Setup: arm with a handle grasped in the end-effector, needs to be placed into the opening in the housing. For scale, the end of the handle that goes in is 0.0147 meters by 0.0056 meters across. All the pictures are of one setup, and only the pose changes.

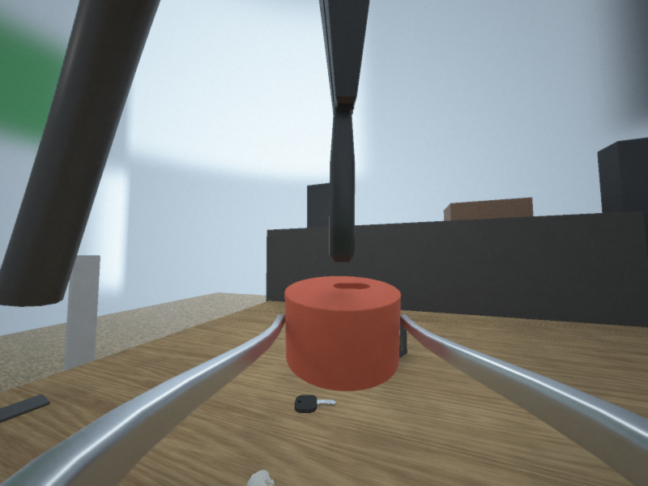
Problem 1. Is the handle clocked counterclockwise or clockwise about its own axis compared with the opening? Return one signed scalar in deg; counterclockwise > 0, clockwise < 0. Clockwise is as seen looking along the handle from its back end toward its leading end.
2.3
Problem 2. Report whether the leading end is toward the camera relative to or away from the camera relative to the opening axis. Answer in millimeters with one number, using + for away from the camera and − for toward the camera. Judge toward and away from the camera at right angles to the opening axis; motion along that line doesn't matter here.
-0.7
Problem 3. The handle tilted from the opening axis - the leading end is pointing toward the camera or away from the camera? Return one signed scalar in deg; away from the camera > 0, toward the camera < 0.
-2.7

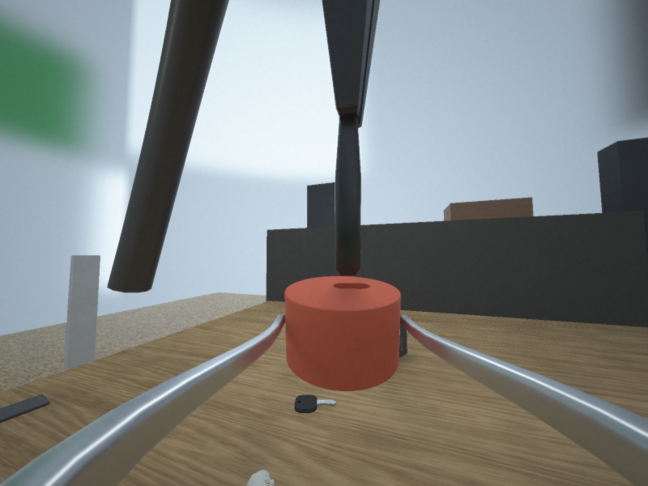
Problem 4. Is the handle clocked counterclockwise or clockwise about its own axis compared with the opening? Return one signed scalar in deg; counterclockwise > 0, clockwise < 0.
0.0
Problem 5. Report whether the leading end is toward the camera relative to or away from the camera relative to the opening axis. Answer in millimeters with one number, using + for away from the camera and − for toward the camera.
-0.9
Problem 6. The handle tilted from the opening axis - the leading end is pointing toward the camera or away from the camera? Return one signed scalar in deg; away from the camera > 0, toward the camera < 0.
0.1

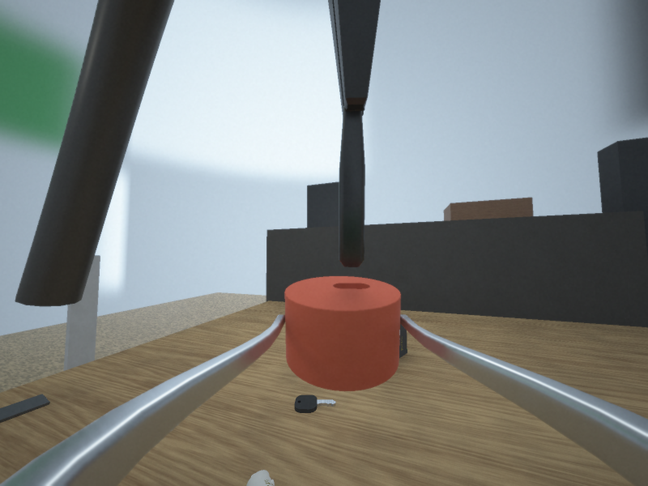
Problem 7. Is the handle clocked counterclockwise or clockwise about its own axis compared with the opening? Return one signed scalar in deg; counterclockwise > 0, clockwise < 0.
0.0
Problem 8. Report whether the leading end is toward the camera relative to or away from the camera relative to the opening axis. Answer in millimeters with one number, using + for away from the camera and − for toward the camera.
0.0
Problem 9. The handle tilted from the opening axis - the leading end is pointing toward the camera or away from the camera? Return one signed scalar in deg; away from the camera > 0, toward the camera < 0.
0.0

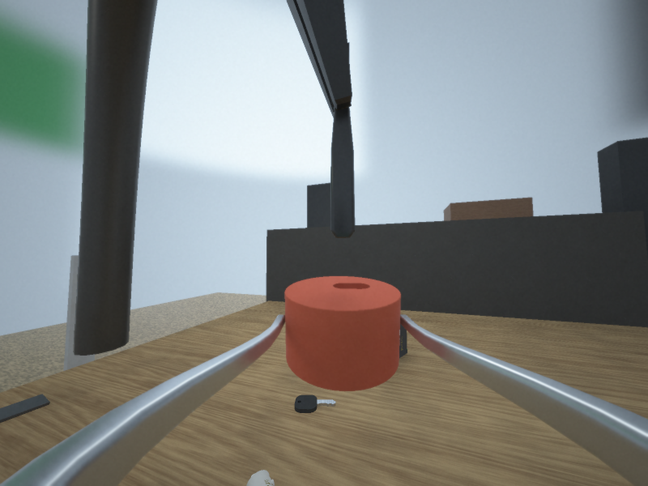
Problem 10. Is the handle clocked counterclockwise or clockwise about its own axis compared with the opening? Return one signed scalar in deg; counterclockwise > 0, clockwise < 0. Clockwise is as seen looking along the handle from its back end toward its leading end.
-2.9
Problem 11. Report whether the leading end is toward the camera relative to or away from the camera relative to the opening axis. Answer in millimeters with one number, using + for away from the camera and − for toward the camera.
2.8
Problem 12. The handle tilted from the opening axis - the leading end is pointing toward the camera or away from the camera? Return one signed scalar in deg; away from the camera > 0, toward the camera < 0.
-14.9

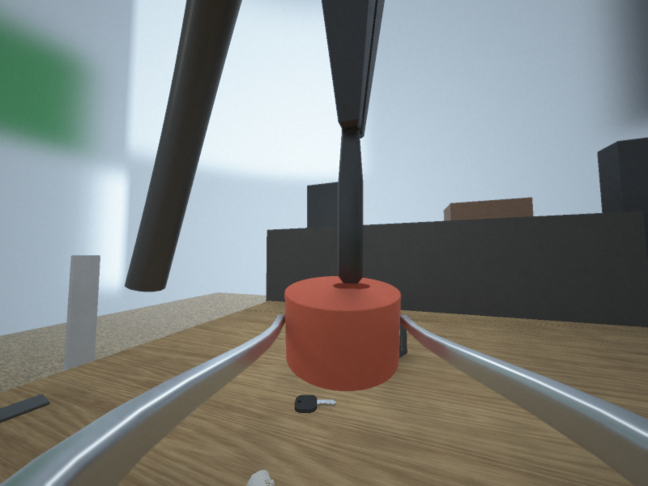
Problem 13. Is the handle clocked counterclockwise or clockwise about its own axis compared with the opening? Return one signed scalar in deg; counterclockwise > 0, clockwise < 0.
-14.0
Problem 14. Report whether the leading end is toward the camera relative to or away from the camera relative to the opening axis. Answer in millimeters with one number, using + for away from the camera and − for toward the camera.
-2.5
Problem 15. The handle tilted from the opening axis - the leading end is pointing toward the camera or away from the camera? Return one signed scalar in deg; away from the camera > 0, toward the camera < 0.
-3.7
